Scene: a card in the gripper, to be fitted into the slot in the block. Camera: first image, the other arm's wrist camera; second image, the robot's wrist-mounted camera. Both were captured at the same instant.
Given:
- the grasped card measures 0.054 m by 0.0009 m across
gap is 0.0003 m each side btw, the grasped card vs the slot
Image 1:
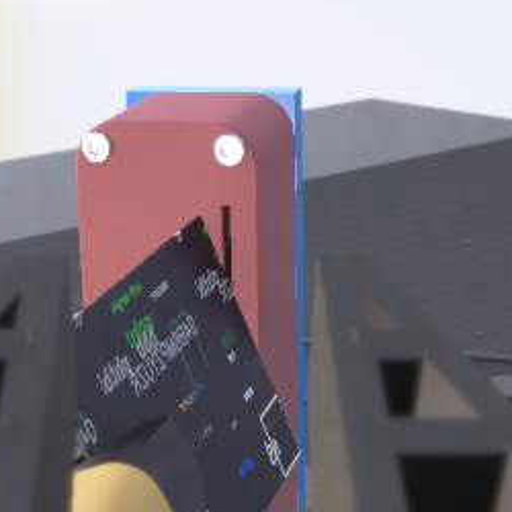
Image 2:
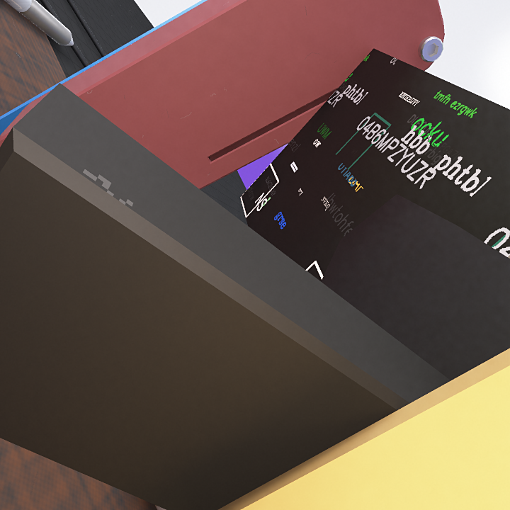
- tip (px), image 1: (249, 335)
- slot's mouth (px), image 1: (229, 335)
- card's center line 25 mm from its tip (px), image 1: (216, 375)
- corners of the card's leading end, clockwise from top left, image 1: (199, 222), (203, 221), (298, 445), (294, 446)
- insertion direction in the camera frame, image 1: [0.26, -0.31, 0.91]
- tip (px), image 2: (304, 128)
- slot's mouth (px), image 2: (296, 113)
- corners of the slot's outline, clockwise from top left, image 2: (210, 156), (384, 64), (385, 69), (213, 160)
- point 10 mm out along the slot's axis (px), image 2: (304, 124)
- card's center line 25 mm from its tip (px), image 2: (326, 158)
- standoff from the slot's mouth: 0.4 mm
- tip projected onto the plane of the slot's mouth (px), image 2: (303, 127)
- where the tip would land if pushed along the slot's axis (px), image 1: (250, 335)

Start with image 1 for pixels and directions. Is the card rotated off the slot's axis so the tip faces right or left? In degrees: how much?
1.4° right

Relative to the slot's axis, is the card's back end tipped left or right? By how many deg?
1.4° left

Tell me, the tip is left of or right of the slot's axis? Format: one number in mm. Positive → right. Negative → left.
4.5

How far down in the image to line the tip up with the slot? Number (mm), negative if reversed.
0.4

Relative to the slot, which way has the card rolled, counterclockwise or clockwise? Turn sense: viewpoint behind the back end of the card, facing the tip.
counterclockwise
